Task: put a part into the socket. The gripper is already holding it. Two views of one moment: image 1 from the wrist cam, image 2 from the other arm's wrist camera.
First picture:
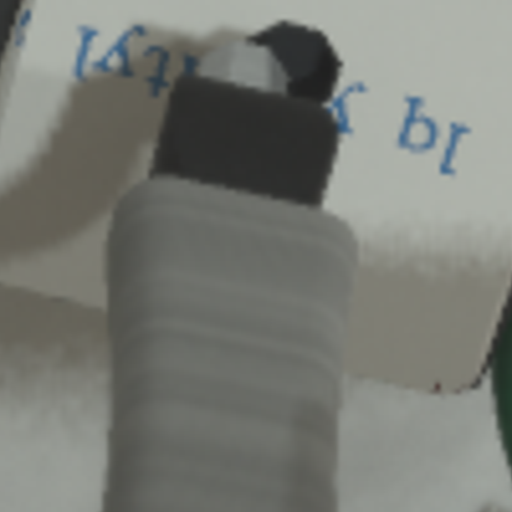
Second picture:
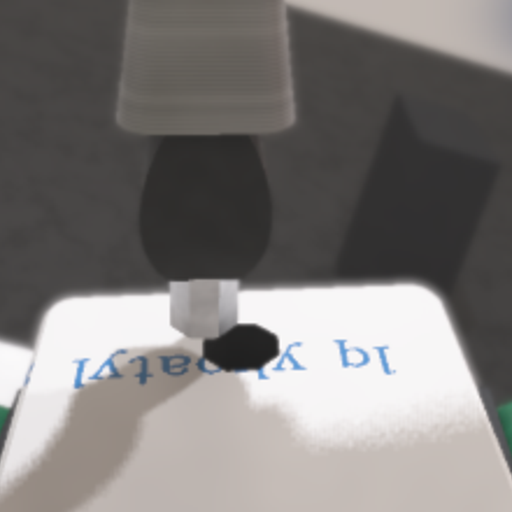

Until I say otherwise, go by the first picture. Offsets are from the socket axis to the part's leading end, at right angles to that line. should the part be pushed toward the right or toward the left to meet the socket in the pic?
toward the right
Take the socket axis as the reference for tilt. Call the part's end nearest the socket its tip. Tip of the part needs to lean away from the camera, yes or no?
Yes
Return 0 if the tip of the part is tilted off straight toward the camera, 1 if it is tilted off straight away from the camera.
0
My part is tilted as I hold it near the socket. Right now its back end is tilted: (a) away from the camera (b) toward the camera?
a
